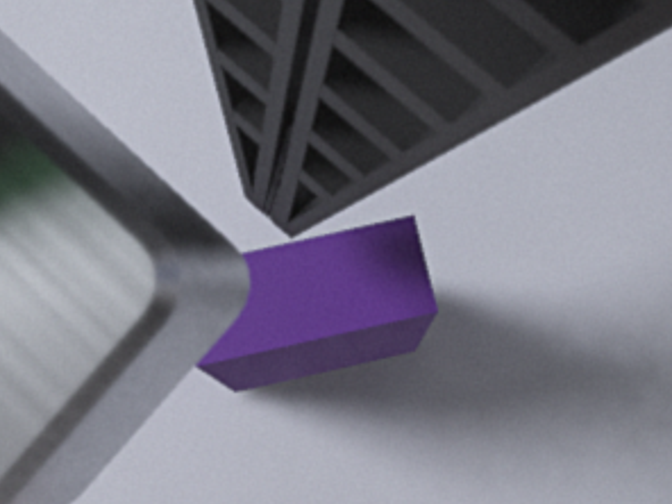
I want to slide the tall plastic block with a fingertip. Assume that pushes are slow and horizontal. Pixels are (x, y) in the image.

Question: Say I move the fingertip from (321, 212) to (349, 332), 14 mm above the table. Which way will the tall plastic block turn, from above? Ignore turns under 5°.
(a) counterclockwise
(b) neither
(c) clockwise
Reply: c
